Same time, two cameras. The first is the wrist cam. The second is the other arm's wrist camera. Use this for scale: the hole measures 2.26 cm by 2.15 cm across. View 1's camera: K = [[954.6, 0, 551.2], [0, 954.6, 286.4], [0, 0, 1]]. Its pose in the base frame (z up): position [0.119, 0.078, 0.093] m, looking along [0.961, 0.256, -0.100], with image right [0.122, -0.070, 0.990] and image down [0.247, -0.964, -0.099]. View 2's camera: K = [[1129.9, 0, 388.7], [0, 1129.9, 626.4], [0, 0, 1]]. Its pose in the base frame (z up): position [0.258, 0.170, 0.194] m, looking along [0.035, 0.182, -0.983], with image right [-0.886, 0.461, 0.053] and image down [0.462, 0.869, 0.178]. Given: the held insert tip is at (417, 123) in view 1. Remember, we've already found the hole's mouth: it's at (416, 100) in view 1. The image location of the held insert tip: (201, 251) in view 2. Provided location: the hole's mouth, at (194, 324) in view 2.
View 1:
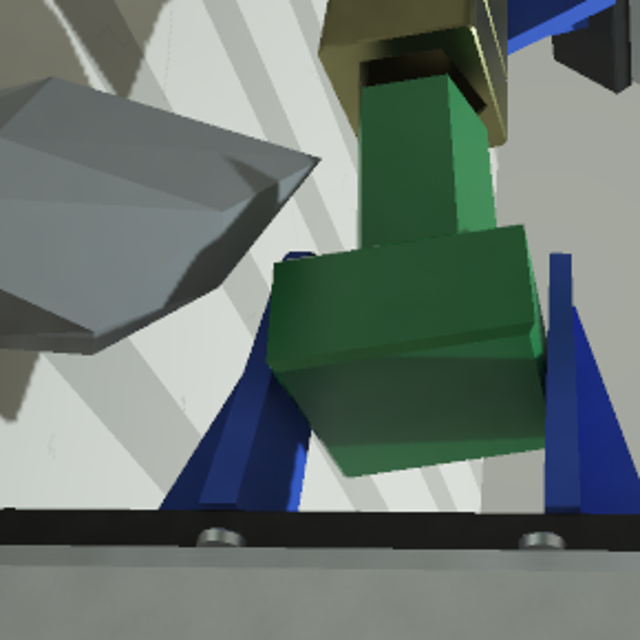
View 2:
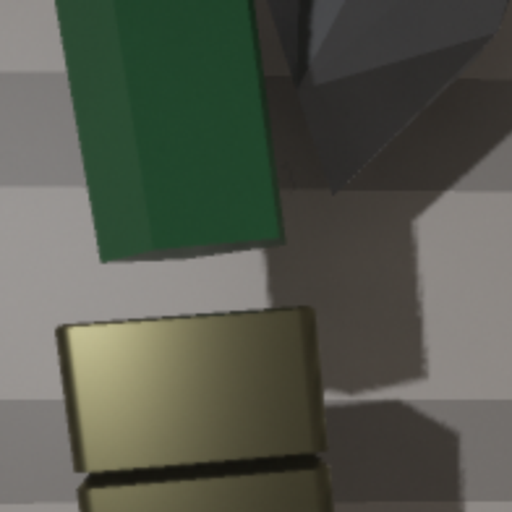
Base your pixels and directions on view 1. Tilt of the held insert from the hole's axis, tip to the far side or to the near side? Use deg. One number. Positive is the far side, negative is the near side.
-1

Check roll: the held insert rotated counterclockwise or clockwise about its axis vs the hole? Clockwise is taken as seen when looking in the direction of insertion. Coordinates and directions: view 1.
Clockwise

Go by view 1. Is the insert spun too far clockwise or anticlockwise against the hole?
clockwise

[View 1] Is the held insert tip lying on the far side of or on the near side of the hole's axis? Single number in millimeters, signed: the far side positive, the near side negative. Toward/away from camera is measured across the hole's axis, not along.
-2.1

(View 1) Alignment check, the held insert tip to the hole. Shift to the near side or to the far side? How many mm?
2.1 mm to the far side

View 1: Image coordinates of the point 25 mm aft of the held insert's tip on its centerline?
(422, 240)

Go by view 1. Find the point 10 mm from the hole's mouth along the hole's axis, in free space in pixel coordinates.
(413, 141)

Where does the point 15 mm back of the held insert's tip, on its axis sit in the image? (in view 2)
(179, 110)

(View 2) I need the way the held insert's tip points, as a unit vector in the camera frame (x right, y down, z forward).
[0.11, 0.96, 0.27]

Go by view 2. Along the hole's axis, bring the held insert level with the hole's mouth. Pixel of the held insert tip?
(209, 322)

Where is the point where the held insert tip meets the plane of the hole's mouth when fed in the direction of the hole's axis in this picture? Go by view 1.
(420, 91)

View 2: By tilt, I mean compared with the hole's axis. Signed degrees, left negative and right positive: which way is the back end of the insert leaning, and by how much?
-3°

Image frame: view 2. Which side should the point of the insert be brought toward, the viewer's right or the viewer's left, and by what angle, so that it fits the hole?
The viewer's left, 3°
